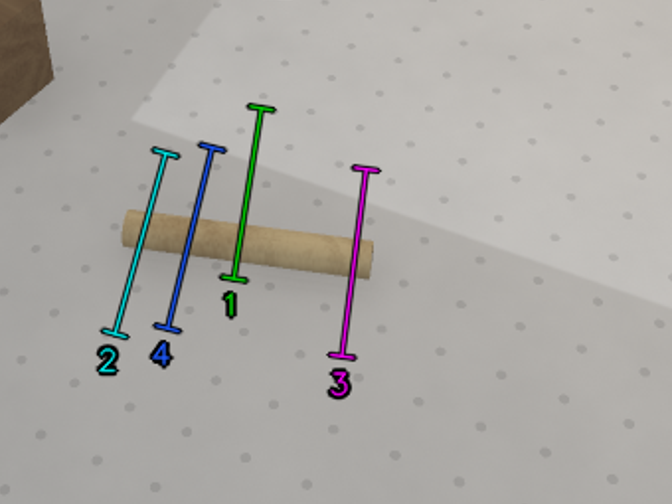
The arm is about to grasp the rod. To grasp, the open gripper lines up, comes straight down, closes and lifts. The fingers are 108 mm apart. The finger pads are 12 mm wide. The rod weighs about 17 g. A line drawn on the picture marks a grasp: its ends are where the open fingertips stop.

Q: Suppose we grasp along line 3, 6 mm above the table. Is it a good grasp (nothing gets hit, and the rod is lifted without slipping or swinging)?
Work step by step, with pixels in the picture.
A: Open fingertips: [341, 356] and [366, 169]
Way in: clear.
The fingers overlap it by 12 mm from their tips.
Width at the pads: 17 mm
Once gripped, the pads press on it head-on.
Weight: about 17 g
Center of mass: [247, 243], 50 mm horizontally from the middle of where it's gripped
The pads can hold that.
Answer: Yes
